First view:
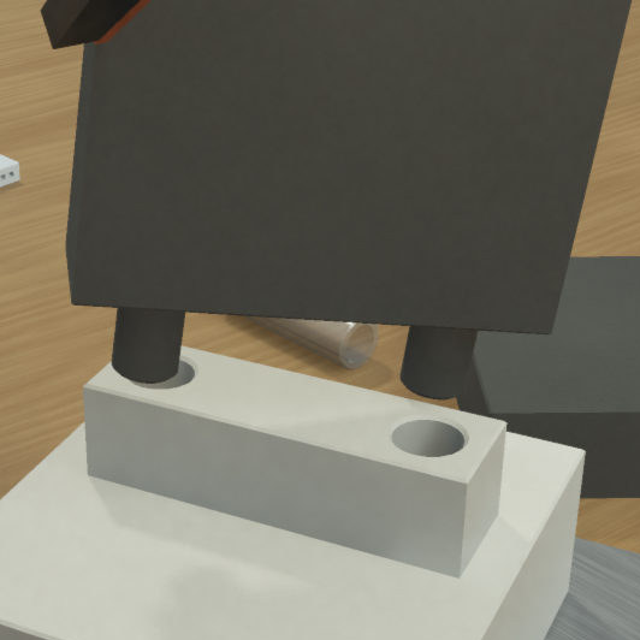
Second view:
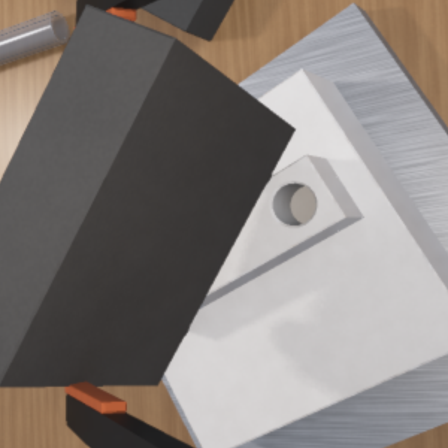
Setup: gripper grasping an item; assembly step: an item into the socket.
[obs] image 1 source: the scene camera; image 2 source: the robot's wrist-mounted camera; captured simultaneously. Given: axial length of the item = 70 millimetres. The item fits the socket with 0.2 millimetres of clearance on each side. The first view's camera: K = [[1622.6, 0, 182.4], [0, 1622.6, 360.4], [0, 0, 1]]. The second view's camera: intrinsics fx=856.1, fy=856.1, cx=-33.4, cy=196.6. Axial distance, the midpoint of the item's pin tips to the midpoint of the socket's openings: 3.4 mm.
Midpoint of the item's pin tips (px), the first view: (289, 378)
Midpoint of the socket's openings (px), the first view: (289, 401)
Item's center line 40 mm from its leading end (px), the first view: (340, 73)
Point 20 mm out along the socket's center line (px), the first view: (292, 261)
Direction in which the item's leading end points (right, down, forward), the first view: [-0.12, 0.89, 0.44]
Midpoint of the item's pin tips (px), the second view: (213, 248)
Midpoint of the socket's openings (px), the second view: (219, 248)
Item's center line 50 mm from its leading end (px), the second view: (104, 213)
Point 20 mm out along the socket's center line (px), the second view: (180, 250)
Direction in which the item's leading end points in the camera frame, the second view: [0.60, 0.17, 0.78]
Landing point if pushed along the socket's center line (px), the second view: (219, 248)
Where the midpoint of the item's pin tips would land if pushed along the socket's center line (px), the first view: (289, 401)
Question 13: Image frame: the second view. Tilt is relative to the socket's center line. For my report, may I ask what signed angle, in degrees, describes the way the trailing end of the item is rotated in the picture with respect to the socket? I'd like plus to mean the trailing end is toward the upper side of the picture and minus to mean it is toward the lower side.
+8°
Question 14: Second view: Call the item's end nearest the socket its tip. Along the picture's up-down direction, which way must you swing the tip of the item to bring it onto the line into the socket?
Upward
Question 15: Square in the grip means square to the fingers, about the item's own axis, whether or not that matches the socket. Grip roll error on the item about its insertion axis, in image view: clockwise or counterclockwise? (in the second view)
clockwise
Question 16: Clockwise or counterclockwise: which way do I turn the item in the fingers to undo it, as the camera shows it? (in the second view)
counterclockwise
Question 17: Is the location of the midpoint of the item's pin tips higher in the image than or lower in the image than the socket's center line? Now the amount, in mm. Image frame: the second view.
0.0 mm
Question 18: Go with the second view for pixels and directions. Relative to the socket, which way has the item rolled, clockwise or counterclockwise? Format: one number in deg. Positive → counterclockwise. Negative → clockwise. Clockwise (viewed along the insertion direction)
33
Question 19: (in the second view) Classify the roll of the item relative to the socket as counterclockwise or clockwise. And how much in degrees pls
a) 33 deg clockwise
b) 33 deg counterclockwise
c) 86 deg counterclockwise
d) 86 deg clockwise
b
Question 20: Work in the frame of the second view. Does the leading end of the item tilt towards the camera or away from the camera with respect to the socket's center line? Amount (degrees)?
Away, 2 deg
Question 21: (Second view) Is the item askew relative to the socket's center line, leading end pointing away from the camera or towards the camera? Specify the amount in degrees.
Away, 2 deg
